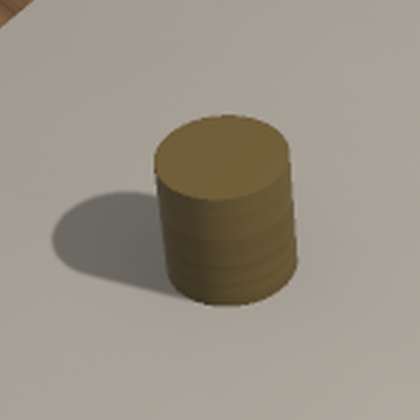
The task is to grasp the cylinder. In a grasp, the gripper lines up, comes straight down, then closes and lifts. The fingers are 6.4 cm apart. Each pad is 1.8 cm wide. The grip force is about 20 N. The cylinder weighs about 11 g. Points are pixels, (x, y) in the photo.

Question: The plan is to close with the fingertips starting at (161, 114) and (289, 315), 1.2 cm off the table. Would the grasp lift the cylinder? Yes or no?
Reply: Yes
